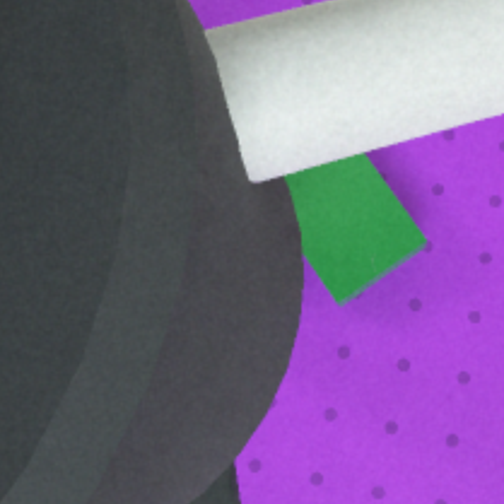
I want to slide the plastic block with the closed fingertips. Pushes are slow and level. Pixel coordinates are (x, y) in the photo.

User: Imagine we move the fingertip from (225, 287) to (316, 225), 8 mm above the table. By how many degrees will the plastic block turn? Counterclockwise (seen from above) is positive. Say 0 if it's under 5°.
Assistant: 0
